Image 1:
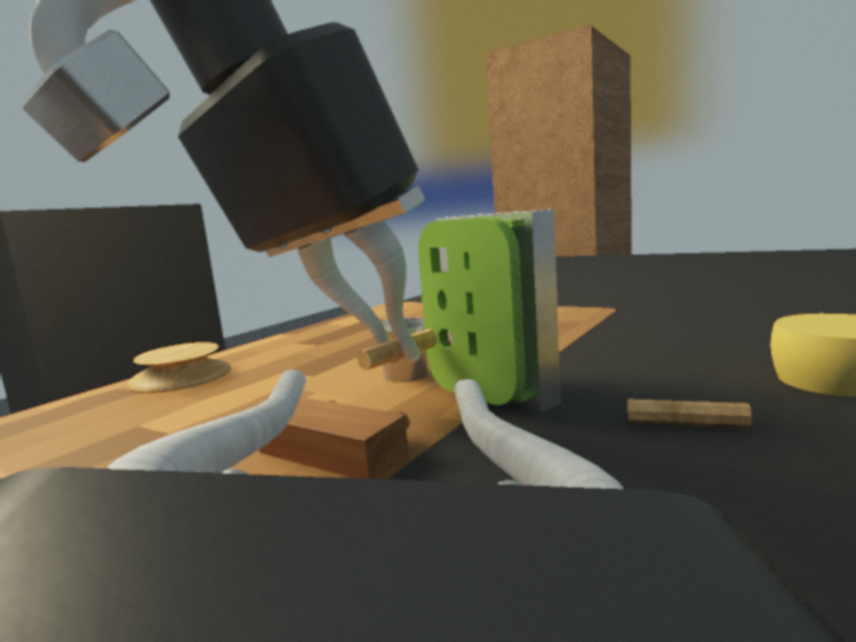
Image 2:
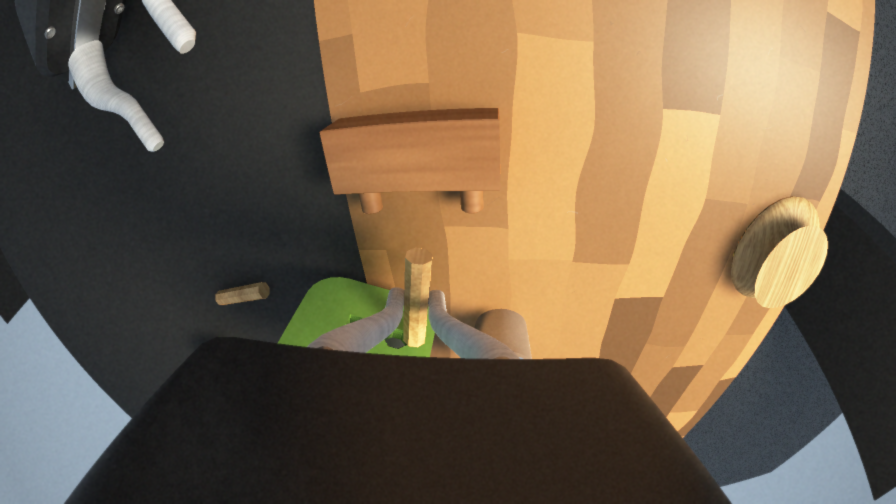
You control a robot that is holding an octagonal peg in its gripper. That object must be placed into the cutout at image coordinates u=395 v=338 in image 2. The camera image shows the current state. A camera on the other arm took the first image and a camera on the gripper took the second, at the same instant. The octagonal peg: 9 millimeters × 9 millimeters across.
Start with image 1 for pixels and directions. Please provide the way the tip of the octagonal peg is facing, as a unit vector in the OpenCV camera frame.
[0.68, -0.20, 0.70]

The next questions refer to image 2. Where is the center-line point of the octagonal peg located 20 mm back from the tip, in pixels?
(416, 305)

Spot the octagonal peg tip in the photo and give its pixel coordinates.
(414, 338)

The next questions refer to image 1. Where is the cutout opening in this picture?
(445, 338)

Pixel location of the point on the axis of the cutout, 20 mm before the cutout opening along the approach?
(413, 347)

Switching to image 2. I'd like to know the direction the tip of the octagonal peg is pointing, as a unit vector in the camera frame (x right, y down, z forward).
[-0.10, 0.79, 0.60]

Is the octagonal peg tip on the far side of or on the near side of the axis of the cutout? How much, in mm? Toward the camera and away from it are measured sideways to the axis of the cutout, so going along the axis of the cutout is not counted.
0 mm

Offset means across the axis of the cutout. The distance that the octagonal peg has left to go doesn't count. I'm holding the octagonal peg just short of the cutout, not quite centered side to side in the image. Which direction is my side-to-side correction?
Leftward.

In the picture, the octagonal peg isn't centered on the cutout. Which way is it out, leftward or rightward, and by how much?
Rightward, 8 mm

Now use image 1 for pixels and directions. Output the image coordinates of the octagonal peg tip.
(430, 338)

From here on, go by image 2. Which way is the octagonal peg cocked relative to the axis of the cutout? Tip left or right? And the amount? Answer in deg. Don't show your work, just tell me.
Right, 8°

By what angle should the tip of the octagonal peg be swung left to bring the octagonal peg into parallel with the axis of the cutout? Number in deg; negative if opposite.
8

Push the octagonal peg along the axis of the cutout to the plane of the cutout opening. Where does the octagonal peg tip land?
(413, 342)

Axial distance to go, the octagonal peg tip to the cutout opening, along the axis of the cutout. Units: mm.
3 mm

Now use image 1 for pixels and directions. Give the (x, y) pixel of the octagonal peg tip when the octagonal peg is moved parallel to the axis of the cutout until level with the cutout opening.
(435, 336)

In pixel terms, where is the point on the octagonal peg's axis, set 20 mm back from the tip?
(402, 347)

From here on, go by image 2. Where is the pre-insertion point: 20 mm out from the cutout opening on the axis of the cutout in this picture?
(402, 307)
